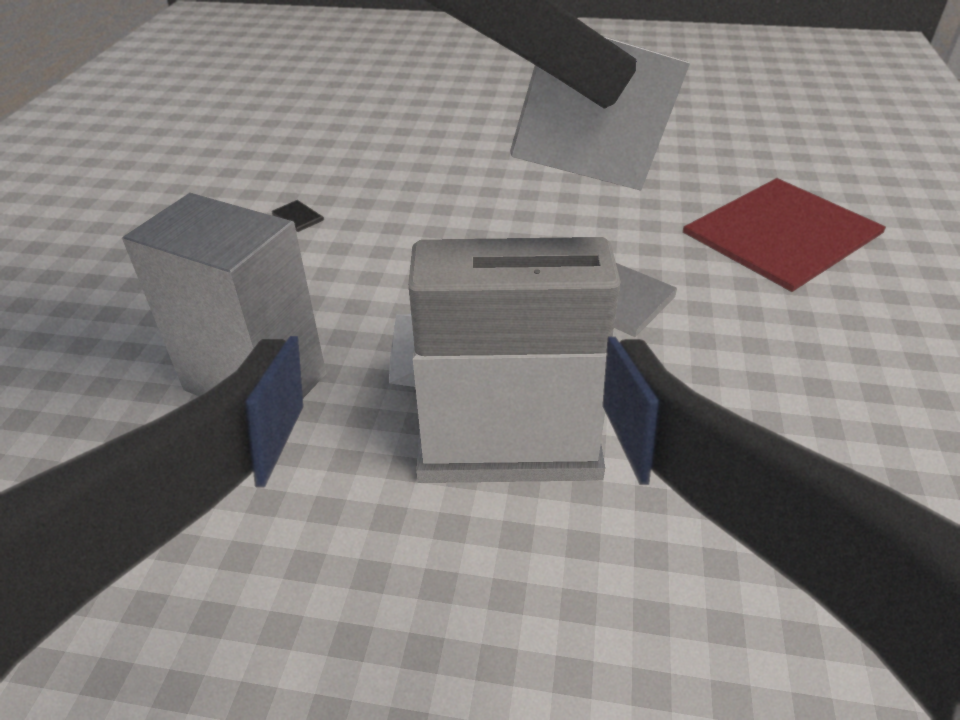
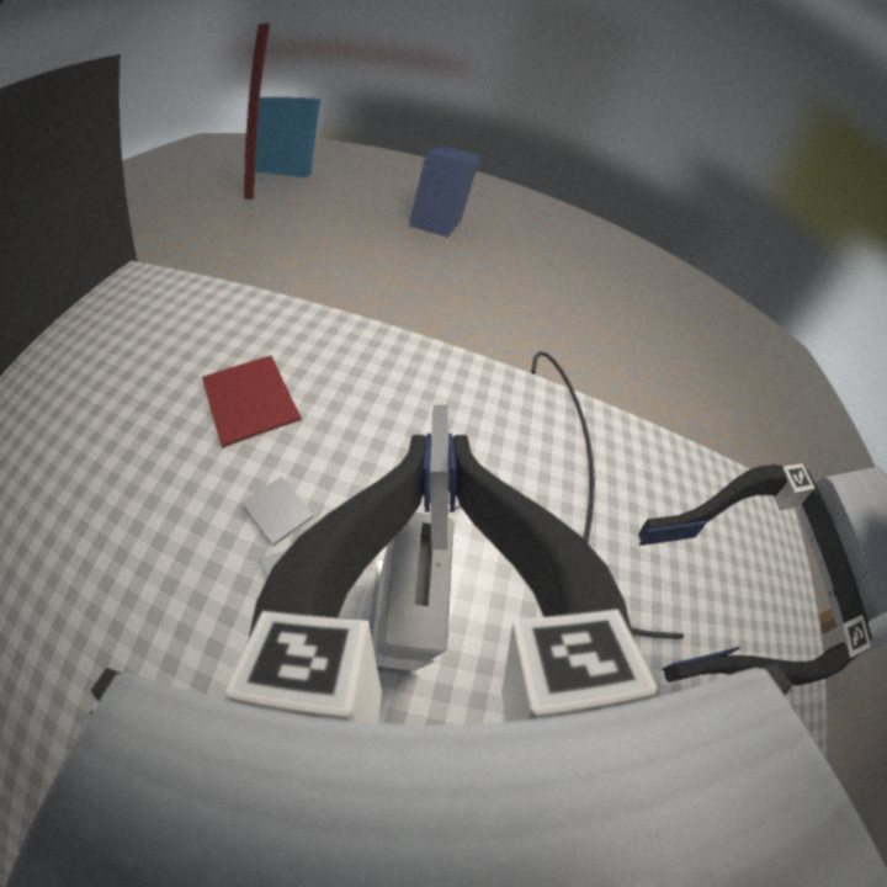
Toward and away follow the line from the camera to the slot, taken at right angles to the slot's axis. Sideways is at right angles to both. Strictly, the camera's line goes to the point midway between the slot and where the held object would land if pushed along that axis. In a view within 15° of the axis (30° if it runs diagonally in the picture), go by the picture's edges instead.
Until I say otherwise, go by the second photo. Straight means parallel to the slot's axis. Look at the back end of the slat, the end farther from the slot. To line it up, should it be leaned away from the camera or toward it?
Toward it
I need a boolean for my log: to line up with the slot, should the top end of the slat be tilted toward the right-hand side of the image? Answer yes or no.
yes
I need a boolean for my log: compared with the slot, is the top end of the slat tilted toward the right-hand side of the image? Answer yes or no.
no
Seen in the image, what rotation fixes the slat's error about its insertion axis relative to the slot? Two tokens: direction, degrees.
clockwise 2
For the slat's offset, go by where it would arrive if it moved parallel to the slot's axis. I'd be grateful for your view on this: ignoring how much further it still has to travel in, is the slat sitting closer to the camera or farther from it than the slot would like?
farther
